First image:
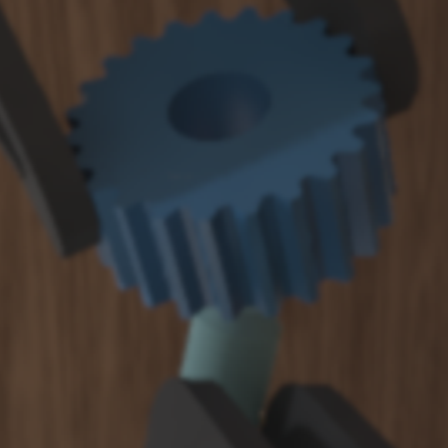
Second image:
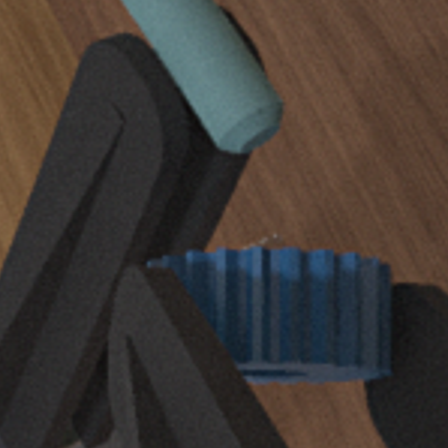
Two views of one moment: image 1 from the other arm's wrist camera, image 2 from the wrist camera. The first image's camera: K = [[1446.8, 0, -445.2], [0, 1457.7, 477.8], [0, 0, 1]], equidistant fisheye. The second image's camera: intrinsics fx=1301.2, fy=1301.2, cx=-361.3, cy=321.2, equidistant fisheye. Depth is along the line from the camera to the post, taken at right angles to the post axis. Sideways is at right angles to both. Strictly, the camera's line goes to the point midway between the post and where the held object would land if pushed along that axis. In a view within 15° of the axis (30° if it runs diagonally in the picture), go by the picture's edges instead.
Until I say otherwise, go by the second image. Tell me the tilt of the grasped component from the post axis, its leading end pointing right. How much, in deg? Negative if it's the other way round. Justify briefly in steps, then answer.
Leading end at (267, 269)
10 mm back along its center line: (267, 360)
If it were straight, that would be at (312, 347)
The difference has a component of 45.5 px left
At about 8.92 px/mm, that's 45.5 / 8.92 = 5.1 mm
Its tail end leans asin(5.1 / 10) = 31° that way, so its leading end points right
So: 31

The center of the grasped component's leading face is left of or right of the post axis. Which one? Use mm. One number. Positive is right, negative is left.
-7.0

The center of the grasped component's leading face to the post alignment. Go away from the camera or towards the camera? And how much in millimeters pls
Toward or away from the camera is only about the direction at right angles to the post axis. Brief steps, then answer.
The second image: leading end at (267, 269), post at (260, 139)
The first image: leading end at (243, 205), post at (241, 301)
Let g be the gap along the axis, d the offset away from the second image's camera, and s the offset to the right in the second image
s ≈ -7.0 mm
In the second image it looks 12.5 mm out along the axis: 0.97 g + 0.25 d + 0.01 s = 12.5
In the first image it looks -1.5 mm across the axis (right is positive): 0.83 d + 0.55 s = -1.5
Solving: g = 12.2 mm, d = 2.8 mm
So: 2.8 mm towards
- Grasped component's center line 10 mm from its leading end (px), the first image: (222, 119)
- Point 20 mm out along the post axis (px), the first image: (278, 105)
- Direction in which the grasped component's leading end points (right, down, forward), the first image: [0.48, 0.61, 0.63]
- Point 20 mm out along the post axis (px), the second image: (354, 293)
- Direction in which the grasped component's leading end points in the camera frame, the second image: [0.06, -0.99, 0.10]
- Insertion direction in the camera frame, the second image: [-0.39, -0.85, 0.35]
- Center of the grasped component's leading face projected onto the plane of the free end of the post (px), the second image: (212, 178)
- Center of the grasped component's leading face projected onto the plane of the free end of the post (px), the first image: (220, 327)
